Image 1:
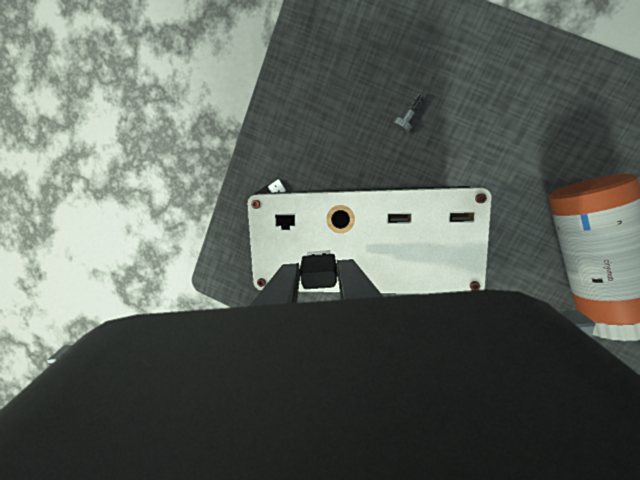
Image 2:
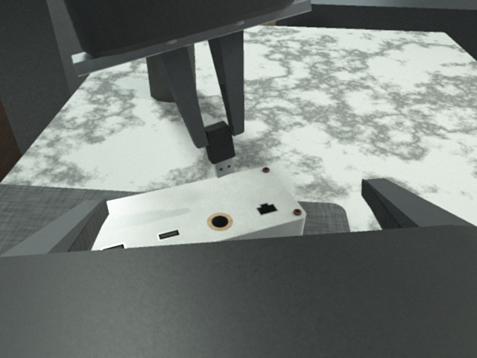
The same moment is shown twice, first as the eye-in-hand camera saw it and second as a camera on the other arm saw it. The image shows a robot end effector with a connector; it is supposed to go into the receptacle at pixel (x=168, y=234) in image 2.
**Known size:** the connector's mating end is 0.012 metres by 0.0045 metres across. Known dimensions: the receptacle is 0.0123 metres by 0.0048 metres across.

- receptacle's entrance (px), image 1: (399, 218)
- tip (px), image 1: (319, 254)
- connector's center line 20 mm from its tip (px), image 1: (318, 268)
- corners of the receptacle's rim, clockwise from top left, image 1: (387, 214), (410, 213), (410, 222), (387, 222)
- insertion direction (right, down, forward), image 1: [0.16, -0.20, 0.97]
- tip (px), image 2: (225, 173)
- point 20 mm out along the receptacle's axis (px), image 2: (166, 210)
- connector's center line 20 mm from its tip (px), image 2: (219, 146)
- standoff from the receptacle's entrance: 24 mm
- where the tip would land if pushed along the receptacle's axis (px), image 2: (224, 202)
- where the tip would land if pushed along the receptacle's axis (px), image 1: (325, 246)

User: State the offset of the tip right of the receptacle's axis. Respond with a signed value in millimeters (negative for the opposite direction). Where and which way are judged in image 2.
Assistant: 36

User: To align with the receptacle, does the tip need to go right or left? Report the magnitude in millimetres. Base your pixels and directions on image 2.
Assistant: 36 mm left

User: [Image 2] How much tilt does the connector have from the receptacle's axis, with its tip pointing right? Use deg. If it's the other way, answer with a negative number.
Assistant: 10

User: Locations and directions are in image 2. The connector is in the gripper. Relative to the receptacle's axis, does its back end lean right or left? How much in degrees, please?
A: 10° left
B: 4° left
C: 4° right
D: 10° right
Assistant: A

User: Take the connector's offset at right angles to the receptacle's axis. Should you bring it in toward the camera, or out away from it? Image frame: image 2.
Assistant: In toward the camera

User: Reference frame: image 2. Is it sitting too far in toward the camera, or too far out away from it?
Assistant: Too far out away from it

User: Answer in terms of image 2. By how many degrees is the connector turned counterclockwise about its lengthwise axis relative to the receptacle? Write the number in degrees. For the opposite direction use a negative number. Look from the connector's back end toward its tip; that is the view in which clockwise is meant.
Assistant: 2

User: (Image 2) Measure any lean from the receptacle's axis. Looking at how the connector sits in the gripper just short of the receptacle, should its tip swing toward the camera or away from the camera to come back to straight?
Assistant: Its tip should swing 4° away from the camera.

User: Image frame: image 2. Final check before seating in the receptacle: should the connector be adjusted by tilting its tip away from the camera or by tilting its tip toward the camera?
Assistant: It should be adjusted by tilting its tip 4° away from the camera.

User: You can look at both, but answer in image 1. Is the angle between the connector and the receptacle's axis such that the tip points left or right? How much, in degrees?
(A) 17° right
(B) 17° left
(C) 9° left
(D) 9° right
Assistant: C
